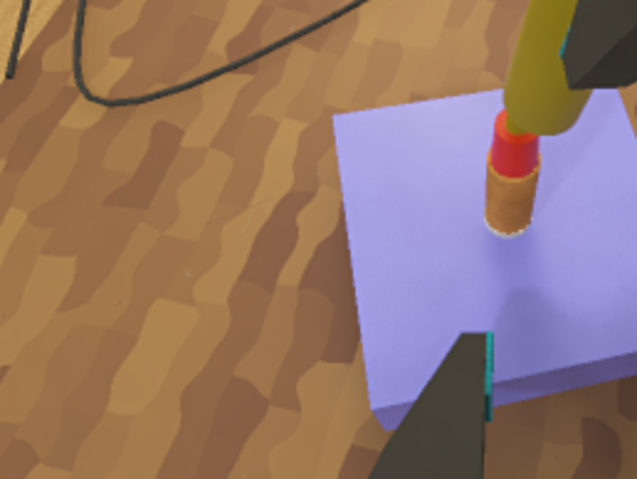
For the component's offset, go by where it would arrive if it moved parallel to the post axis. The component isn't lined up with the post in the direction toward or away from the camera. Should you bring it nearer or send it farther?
Farther
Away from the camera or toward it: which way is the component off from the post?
toward
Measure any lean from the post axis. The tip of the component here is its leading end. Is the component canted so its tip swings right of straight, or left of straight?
Left
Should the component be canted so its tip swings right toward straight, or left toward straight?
Right
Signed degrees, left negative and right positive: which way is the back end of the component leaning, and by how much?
+8°
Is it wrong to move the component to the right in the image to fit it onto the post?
Yes
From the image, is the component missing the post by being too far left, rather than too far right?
No
